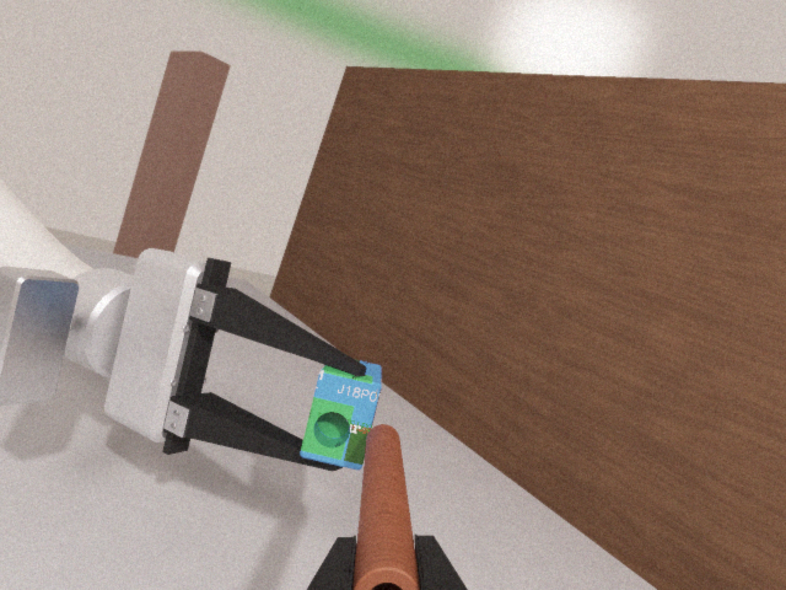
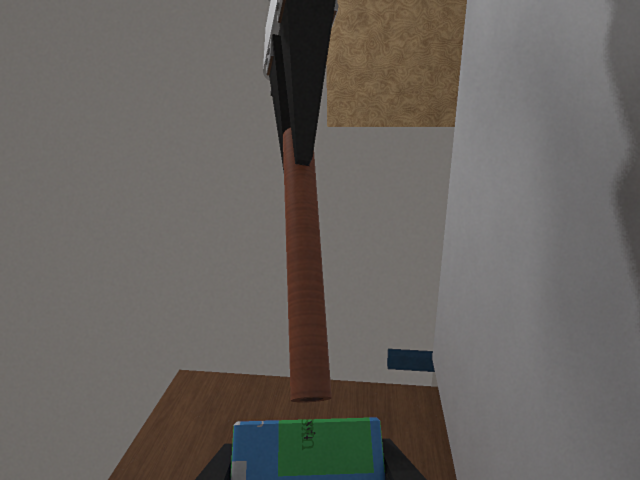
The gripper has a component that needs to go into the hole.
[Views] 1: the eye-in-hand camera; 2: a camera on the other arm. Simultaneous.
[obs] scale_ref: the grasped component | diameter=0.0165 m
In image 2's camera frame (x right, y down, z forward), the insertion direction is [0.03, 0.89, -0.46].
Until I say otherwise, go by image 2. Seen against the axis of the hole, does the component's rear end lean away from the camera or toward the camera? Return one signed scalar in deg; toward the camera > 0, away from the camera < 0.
0
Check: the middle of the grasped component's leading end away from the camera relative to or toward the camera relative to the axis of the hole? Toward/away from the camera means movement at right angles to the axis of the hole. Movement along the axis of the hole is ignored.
Away
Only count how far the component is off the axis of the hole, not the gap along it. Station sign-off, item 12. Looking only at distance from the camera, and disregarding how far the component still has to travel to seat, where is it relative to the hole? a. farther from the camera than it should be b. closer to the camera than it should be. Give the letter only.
a
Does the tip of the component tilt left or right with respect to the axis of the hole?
Right
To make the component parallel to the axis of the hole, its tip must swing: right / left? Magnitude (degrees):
Left, 2 degrees
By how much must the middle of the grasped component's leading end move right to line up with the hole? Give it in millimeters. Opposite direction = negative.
4
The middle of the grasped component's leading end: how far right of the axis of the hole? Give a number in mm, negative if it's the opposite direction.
-4
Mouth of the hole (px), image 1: [331, 429]
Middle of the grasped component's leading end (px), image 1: [383, 441]
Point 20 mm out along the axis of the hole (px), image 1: [327, 442]
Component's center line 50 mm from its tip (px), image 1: [383, 476]
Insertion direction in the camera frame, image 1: [-0.02, -0.04, 1.00]
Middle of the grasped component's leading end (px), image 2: [311, 399]
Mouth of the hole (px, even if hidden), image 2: [323, 422]
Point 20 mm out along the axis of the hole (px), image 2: [321, 362]
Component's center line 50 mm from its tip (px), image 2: [305, 283]
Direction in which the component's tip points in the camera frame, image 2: [0.06, 0.89, -0.46]
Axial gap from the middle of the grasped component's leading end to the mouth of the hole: 11 mm
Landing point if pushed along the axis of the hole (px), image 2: [311, 428]
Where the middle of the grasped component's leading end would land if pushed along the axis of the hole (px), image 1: [383, 434]
